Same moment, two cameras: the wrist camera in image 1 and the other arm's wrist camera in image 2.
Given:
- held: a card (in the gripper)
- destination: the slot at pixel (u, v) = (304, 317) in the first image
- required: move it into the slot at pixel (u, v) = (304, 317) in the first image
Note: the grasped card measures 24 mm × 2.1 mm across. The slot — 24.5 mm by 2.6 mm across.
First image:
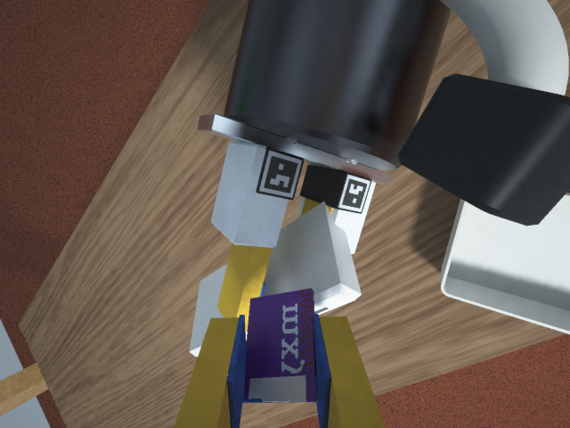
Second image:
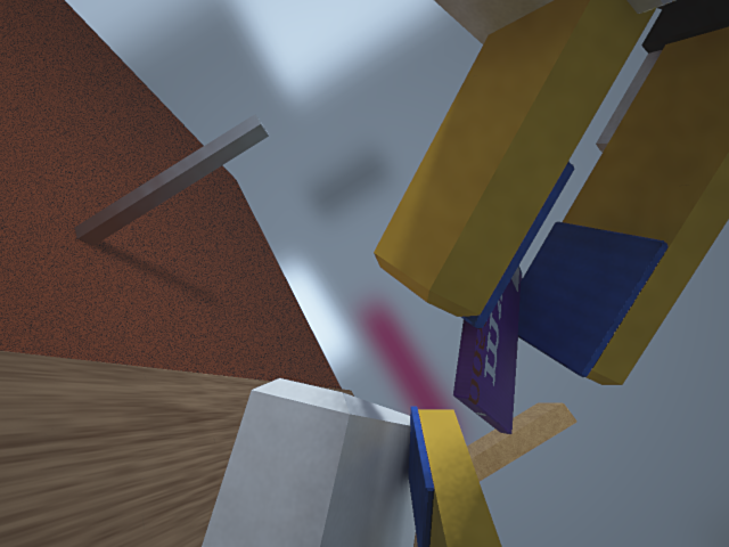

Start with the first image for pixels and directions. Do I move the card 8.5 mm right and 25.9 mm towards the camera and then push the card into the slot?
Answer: Not yet. That move goes the wrong way. Tilt the card's back end 4.6 degrees right and 4.0 degrees towards the camera, pivoting on its leading end. Roll it 17.4 degrees counterclockwise, as seen from its back end. Move the card 8.5 mm right and 25.9 mm away from the camera. Then slide it straight in.
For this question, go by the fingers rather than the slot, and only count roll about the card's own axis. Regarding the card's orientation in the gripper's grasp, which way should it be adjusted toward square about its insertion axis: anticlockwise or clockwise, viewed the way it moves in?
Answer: Clockwise
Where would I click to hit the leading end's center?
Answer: (280, 294)
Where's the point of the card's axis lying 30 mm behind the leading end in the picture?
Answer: (278, 394)
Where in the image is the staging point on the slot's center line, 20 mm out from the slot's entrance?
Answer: (310, 369)
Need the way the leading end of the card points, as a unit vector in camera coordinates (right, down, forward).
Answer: [0.02, -0.79, 0.61]
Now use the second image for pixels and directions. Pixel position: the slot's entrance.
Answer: (347, 398)
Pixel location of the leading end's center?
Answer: (486, 418)
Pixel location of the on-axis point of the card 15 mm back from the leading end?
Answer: (495, 324)
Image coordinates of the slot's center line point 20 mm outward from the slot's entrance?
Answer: (369, 301)
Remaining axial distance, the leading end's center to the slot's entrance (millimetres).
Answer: 1.4 mm
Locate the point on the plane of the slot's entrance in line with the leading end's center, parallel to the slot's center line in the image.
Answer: (485, 428)
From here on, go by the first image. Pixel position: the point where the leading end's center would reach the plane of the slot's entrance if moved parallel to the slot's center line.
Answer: (280, 290)
